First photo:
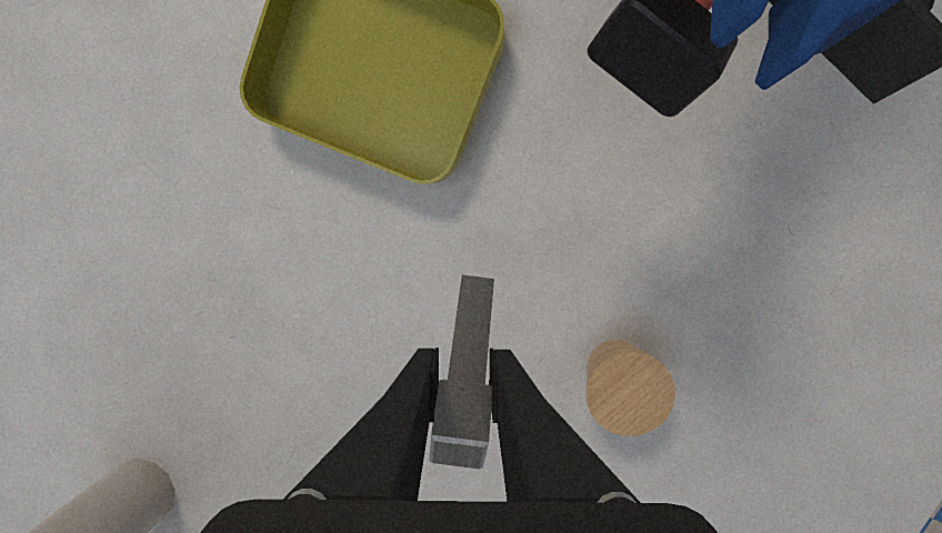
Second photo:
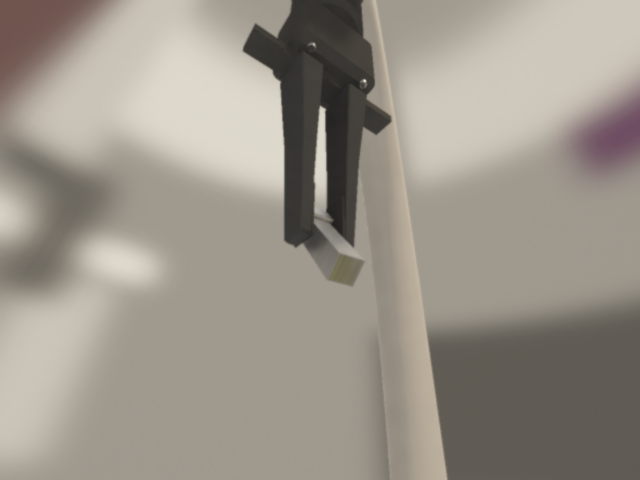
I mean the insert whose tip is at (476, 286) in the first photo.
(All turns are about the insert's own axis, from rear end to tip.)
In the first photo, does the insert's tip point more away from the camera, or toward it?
away
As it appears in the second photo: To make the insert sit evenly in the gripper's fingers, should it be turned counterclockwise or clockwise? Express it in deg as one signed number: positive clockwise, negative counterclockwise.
+4
